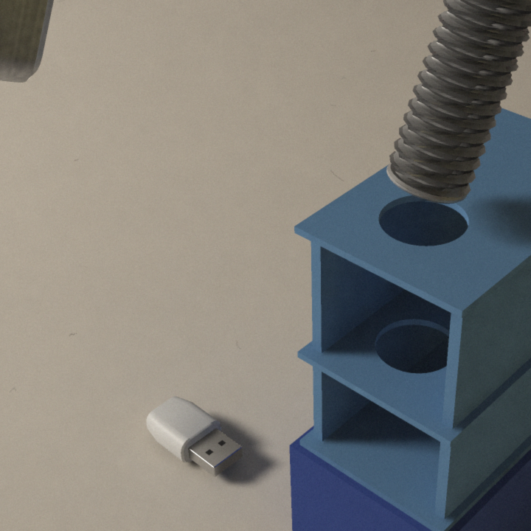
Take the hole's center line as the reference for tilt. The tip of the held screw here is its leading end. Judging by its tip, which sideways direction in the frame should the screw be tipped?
Right

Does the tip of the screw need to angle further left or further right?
Further right

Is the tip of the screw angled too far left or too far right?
Too far left

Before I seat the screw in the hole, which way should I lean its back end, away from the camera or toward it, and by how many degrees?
Toward the camera, by 10 degrees.
